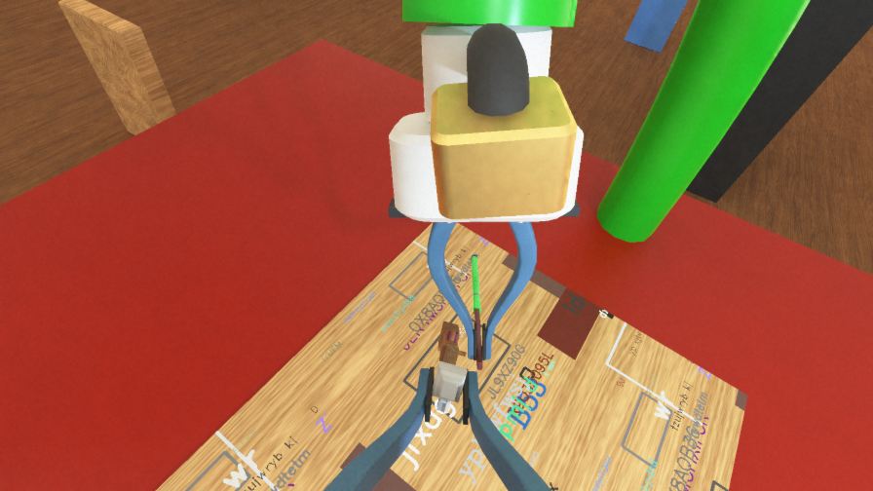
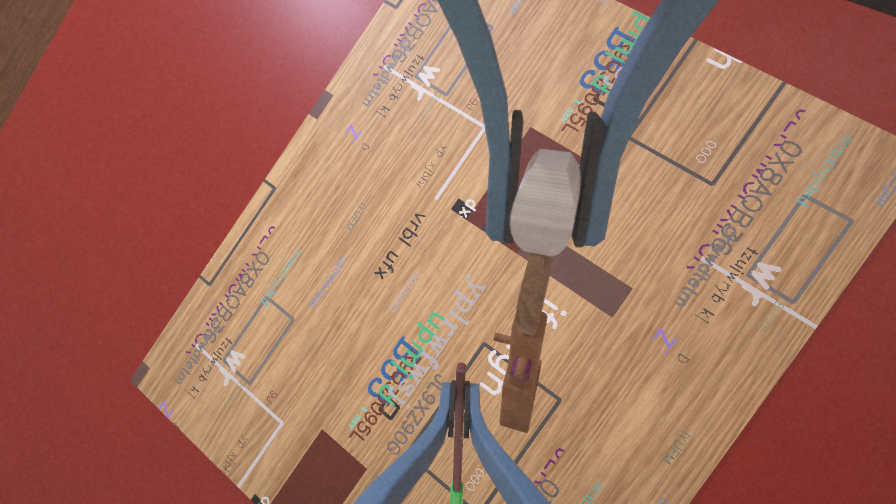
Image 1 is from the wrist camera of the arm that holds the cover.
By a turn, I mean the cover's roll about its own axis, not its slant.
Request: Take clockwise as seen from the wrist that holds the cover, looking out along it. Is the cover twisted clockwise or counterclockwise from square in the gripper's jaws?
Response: Clockwise

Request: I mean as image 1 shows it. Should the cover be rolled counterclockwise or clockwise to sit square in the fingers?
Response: Counterclockwise

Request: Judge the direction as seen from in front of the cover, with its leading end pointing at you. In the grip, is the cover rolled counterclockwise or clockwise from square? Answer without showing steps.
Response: Counterclockwise
